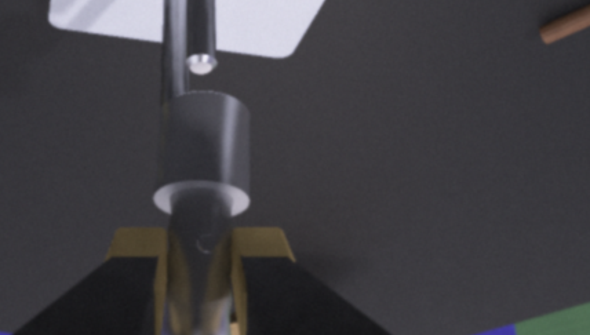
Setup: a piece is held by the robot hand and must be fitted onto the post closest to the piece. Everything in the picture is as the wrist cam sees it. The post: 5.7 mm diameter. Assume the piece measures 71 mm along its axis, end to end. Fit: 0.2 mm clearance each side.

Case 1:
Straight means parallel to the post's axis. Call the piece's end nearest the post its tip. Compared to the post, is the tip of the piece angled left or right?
Right.
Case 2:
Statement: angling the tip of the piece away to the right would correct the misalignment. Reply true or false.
false
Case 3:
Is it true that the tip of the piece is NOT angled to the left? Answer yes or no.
yes
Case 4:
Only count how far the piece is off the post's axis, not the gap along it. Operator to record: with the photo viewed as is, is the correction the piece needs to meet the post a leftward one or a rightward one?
Leftward
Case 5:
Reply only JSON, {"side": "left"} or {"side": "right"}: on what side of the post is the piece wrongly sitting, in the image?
{"side": "right"}
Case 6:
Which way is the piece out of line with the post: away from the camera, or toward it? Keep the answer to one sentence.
It is out of line away from the camera.
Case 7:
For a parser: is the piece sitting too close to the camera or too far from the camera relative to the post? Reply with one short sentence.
It is too far from the camera.
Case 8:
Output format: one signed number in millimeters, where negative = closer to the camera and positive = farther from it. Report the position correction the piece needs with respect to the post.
-0.8
